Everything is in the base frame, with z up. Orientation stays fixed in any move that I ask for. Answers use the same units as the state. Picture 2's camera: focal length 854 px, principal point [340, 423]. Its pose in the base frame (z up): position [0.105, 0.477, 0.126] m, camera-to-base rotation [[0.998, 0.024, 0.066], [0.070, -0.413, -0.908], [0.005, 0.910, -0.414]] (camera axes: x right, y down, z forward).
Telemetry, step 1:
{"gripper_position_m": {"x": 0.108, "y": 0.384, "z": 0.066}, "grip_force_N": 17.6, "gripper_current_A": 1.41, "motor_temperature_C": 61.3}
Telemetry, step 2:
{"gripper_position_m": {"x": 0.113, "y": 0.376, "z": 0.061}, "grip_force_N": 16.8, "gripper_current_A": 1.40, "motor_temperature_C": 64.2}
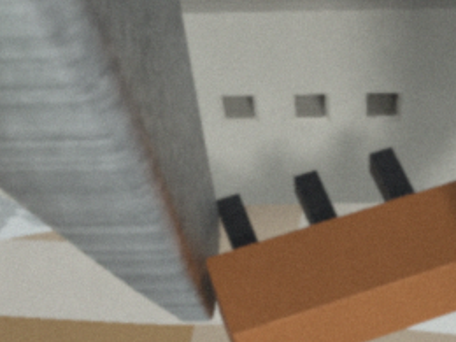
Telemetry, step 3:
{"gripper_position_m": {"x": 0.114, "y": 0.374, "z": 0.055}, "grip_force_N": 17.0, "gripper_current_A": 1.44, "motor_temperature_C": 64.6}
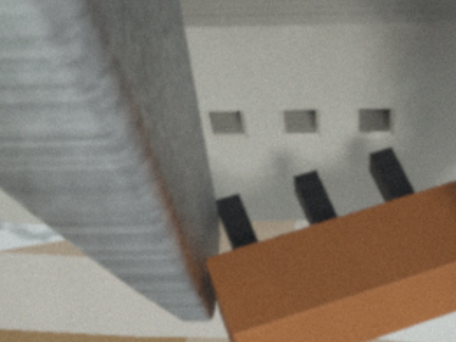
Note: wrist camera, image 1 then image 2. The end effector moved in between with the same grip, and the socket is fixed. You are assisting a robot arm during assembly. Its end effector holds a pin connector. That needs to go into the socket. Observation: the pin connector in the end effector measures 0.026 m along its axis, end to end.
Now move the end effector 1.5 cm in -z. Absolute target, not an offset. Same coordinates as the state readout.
{"x": 0.114, "y": 0.374, "z": 0.040}

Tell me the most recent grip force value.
17.0 N
